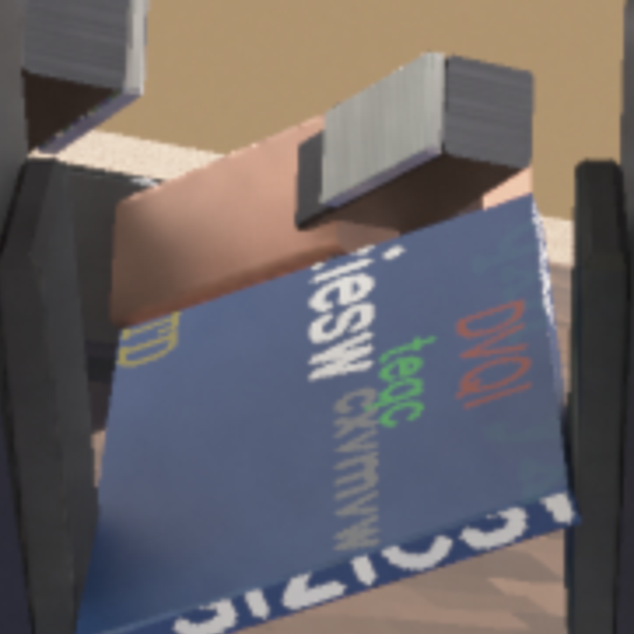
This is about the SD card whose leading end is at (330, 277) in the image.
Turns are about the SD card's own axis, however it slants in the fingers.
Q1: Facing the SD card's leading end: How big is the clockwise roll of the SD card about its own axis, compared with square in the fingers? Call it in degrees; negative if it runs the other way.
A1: 19.3
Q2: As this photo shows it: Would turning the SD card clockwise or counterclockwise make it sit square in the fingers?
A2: Clockwise
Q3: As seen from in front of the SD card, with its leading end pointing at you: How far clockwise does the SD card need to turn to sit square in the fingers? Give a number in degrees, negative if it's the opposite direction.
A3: -19.3
